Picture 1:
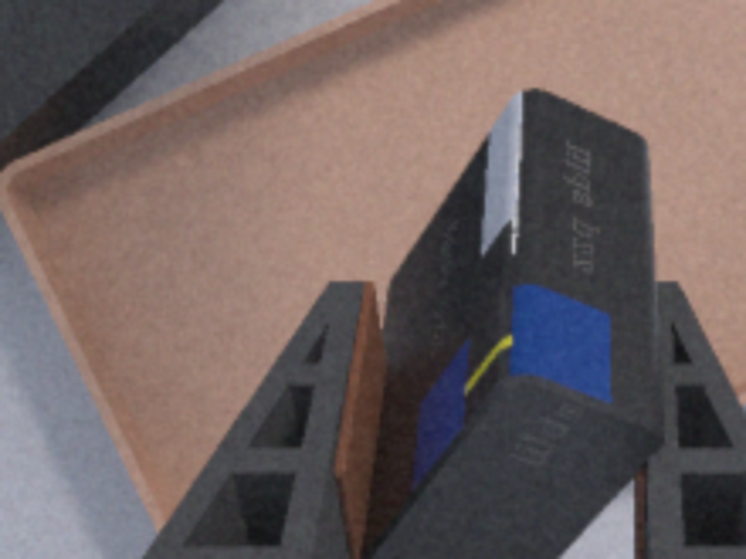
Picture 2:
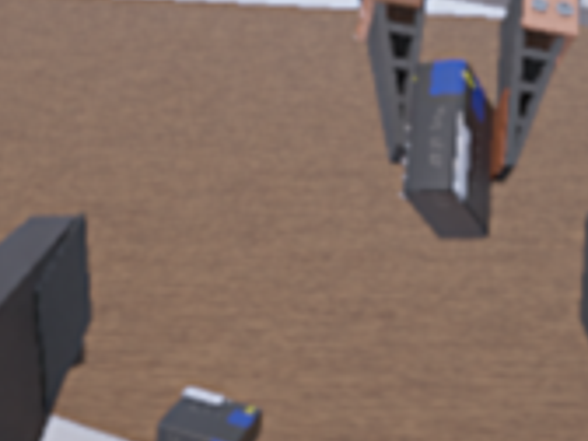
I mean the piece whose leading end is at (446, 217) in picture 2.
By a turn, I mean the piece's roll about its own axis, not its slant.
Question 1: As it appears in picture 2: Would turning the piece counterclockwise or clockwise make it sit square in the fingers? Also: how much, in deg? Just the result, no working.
30.3° clockwise

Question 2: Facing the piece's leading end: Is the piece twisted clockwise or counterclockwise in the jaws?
Counterclockwise

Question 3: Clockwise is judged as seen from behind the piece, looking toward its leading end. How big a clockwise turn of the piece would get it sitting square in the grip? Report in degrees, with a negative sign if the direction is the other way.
-30.3

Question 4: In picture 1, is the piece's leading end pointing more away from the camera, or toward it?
Away

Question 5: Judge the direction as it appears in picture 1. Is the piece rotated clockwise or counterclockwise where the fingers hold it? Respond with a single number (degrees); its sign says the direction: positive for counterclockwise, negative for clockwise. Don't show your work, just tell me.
-30.3
